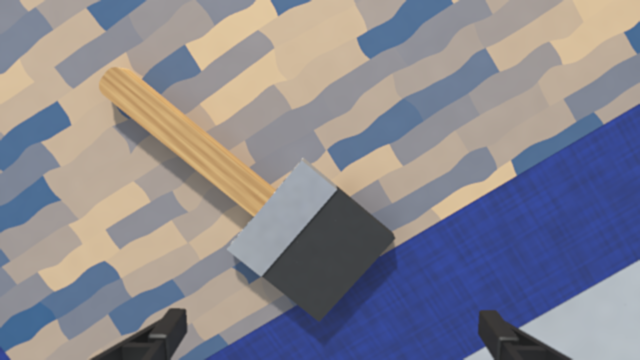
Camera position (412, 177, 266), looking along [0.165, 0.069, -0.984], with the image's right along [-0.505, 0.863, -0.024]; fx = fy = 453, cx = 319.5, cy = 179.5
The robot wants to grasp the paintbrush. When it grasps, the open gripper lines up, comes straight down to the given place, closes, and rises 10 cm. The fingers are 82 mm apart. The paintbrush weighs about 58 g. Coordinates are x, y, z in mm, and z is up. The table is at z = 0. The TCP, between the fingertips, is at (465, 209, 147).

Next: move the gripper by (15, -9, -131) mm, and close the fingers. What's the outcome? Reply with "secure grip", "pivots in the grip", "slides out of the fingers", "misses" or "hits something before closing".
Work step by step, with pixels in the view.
Open fingertips: (233, 223) and (377, 223)
Their height above the table: 17 mm
Way in: clear.
Between the pads: nothing. They close 4 mm short of it.
Answer: misses
